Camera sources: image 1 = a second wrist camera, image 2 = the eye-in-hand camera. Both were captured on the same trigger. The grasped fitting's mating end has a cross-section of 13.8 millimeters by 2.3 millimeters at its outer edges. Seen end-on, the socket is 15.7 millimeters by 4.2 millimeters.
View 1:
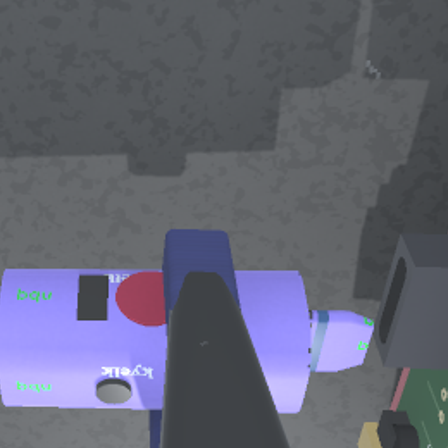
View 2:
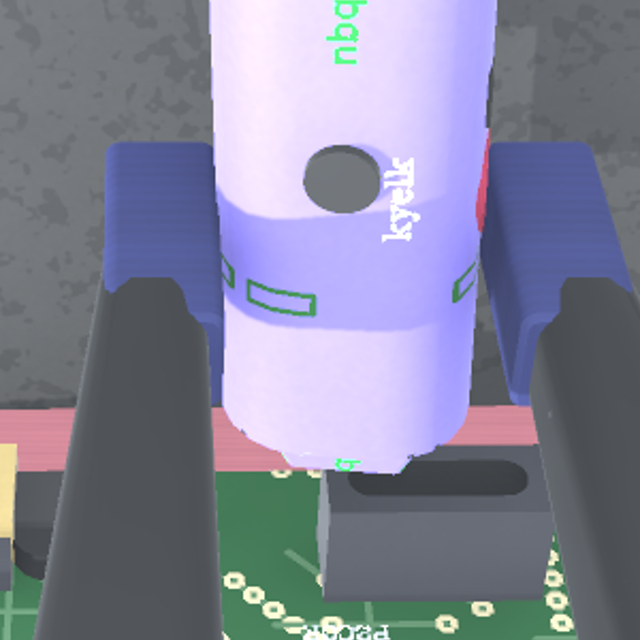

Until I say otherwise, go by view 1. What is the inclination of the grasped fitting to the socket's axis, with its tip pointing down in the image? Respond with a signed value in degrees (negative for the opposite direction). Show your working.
Tip at (366, 342)
50 mm back along its center line: (46, 337)
If it were straight, that would be at (45, 329)
The difference has a component of 7.8 px down in the image
At about 6.26 px/mm, that's 7.8 / 6.26 = 1.2 mm
Its rear end leans asin(1.2 / 50) = 1° that way, so its tip points up in the image
Answer: -1

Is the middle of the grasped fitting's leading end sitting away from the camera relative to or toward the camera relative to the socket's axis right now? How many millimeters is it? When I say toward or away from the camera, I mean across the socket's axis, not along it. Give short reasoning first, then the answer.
View 1: tip at (366, 342), socket at (392, 301)
View 2: tip at (344, 463), socket at (438, 477)
Let g be the gap along the axis, d the offset away from view 1's camera, and s the offset downward in view 1
s ≈ 6.3 mm
In view 1 it looks 3.5 mm out along the axis: 0.95 g + 0.31 d - 0.01 s = 3.5
In view 2 it looks -8.1 mm across the axis (right is positive): -0.8 d - 0.6 s = -8.1
Solving: g = 2.0 mm, d = 5.4 mm
Answer: away, 5.4 mm

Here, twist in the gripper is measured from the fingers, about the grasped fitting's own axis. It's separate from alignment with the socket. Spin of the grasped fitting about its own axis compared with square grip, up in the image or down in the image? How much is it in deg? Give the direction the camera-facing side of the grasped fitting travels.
down, 9 degrees

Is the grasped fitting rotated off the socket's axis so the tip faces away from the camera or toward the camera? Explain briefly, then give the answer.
If it were straight, the grasped fitting would be seen about 73° from end-on
It's seen about 75° from end-on
Its rear end leans 75 - 73 = 2° away from the camera, so its tip points toward the camera
Answer: toward

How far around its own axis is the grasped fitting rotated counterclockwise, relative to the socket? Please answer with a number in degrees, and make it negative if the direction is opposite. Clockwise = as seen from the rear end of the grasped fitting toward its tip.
-9

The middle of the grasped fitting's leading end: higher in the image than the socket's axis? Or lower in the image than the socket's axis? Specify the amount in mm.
lower, 6.3 mm

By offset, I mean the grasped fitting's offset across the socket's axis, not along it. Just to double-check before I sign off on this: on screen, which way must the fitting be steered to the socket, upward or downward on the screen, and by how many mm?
Upward, 6.3 mm
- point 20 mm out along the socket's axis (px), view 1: (256, 296)
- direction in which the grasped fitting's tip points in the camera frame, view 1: [0.99, 0.01, -0.10]
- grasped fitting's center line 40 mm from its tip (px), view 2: (352, 85)
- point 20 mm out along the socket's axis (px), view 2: (459, 306)
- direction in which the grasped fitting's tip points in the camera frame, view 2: [0.05, 0.79, 0.61]
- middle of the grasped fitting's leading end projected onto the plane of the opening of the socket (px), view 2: (343, 479)
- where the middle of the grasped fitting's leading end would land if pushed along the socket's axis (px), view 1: (380, 342)
